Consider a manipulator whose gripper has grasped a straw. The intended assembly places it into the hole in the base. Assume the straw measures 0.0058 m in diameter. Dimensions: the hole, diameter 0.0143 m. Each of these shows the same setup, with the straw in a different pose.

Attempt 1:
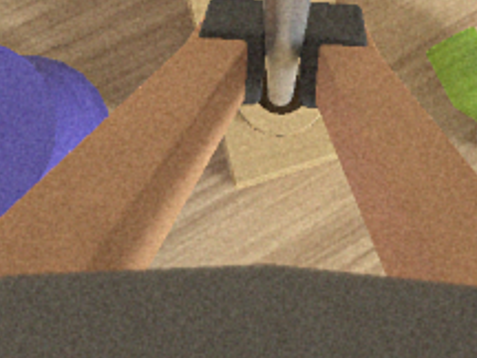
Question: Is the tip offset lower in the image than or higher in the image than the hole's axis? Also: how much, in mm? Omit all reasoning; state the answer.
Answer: lower, 3.1 mm
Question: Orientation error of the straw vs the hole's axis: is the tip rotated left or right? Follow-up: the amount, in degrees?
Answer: 0 degrees
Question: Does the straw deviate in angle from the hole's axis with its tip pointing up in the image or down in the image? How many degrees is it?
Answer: 0 degrees
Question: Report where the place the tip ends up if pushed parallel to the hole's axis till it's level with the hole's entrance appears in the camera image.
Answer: (280, 97)

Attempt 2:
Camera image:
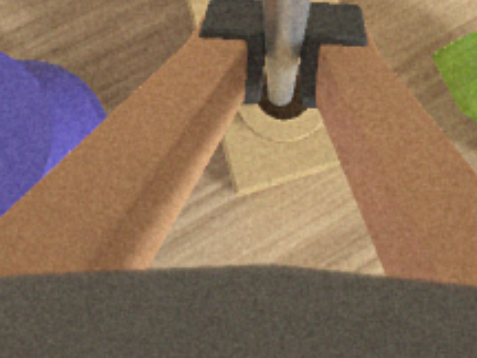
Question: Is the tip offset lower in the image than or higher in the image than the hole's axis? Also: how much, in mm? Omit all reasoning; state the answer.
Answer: lower, 1.4 mm
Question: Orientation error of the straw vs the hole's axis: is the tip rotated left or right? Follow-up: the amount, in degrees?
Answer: 0 degrees
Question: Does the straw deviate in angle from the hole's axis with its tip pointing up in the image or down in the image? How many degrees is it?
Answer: 0 degrees
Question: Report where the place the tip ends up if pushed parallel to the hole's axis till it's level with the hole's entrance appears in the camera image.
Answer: (280, 95)
